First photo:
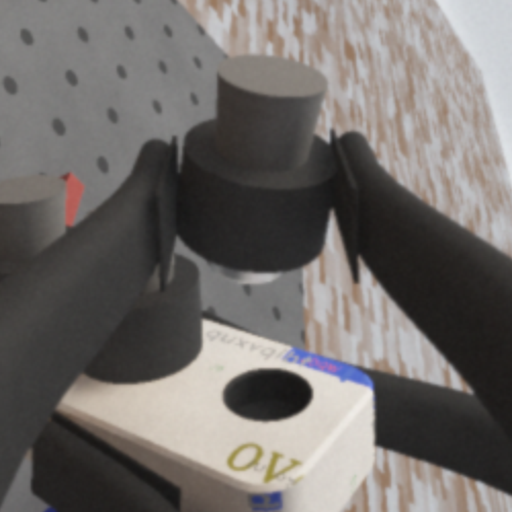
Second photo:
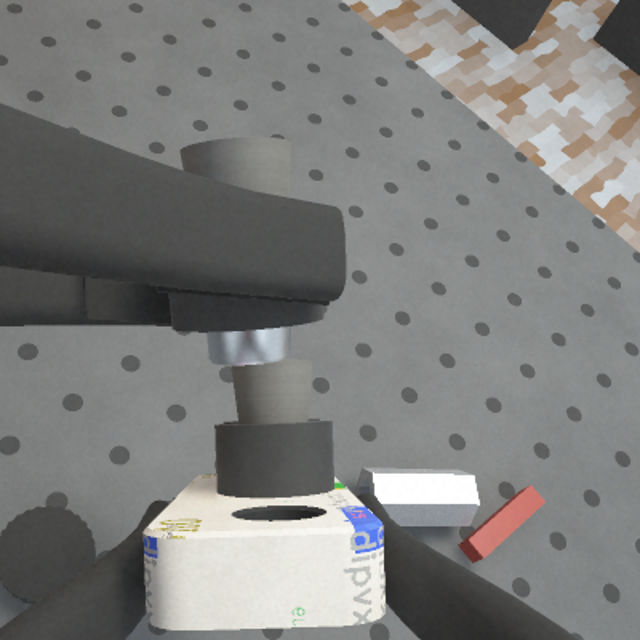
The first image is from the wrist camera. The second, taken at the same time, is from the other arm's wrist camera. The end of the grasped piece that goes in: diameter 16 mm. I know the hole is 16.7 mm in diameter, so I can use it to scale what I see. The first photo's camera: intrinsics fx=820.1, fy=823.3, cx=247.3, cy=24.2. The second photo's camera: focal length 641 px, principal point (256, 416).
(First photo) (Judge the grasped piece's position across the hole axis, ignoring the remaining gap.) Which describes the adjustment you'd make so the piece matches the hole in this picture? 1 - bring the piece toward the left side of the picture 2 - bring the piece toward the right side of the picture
2
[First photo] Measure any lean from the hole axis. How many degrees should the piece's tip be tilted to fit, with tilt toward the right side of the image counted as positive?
9.6°
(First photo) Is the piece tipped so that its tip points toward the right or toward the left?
Its tip points toward the left.
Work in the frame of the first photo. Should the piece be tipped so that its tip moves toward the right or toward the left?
Its tip should move toward the right.
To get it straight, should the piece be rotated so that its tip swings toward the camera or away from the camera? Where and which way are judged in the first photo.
Toward the camera
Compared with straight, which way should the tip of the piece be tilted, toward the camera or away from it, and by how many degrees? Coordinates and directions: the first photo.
Toward the camera, 9.1°
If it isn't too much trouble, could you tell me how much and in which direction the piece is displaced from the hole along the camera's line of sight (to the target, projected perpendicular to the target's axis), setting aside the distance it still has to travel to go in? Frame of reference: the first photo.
3 mm toward the camera
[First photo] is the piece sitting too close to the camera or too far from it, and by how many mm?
too close to the camera, 3 mm
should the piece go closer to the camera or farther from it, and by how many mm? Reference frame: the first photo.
farther from the camera, 3 mm
